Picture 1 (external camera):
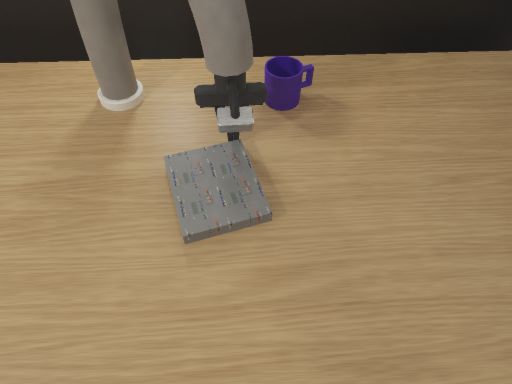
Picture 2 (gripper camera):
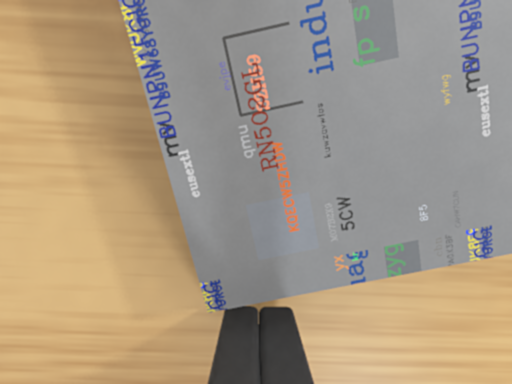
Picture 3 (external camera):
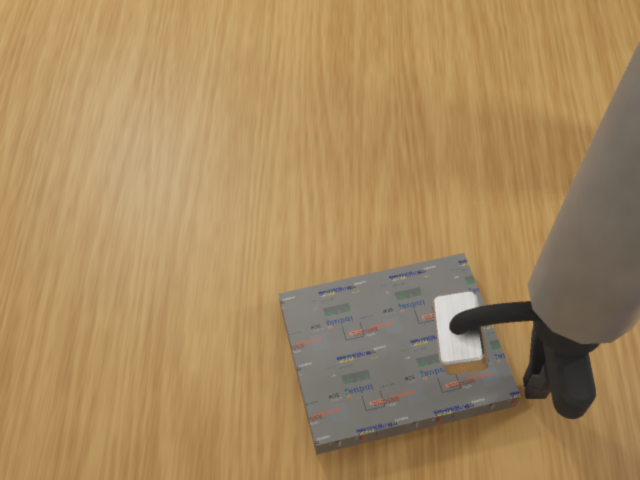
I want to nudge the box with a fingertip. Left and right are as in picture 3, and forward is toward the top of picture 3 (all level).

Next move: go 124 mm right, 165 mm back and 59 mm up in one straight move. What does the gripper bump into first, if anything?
The mug
